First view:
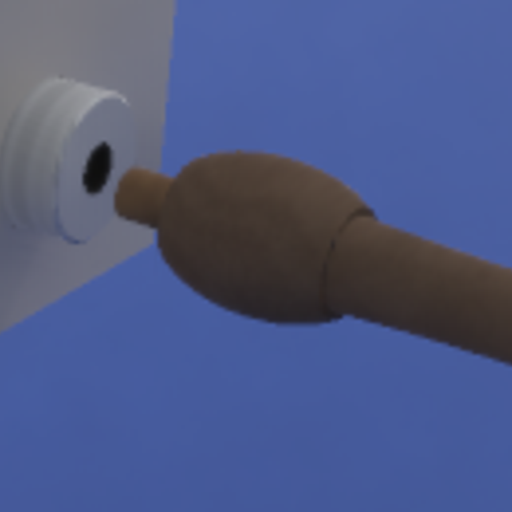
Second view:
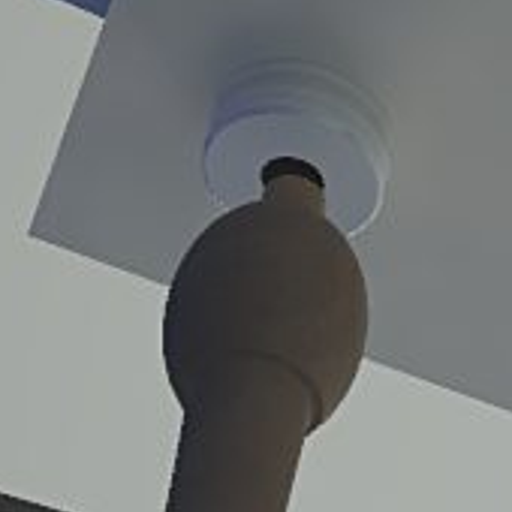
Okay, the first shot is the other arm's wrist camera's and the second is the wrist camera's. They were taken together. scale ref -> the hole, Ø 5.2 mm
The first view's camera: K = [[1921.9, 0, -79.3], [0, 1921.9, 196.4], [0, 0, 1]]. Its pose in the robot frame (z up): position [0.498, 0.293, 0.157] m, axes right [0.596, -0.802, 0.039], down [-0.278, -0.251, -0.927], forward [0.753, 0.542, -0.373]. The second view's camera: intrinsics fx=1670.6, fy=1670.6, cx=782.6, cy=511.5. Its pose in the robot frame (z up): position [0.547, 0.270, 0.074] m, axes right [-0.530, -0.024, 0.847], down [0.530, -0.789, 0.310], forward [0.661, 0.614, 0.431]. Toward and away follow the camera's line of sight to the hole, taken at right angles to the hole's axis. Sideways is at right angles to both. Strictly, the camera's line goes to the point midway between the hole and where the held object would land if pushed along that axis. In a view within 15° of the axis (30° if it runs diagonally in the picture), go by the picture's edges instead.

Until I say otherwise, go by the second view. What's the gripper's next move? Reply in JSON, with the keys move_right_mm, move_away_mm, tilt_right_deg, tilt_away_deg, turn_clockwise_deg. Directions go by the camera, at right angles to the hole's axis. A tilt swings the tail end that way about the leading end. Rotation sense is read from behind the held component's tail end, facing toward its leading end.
{"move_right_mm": -0.5, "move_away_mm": 3.1, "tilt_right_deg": 0, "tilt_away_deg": 3, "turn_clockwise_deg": 0}
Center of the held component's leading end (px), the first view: [128, 192]
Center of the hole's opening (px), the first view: [98, 169]
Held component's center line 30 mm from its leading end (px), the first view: [425, 289]
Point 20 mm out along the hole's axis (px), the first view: [287, 223]
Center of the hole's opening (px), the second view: [292, 180]
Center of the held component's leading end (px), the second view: [295, 198]
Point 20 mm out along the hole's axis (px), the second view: [251, 354]
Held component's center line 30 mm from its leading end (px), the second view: [234, 473]
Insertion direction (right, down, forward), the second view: [-0.02, -0.79, 0.61]
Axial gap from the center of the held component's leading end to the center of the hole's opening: 5.3 mm
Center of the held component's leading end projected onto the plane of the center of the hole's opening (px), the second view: [305, 155]
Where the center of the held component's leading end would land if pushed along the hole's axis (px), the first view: [80, 178]

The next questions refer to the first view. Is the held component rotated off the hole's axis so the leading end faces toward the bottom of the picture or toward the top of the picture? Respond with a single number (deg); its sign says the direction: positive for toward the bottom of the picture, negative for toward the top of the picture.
-2

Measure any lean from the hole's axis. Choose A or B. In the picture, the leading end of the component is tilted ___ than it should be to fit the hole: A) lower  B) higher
B

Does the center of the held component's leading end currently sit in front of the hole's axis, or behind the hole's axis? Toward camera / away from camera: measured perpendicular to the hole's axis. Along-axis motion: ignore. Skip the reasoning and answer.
In front

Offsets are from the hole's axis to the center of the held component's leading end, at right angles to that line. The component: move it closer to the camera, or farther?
Farther
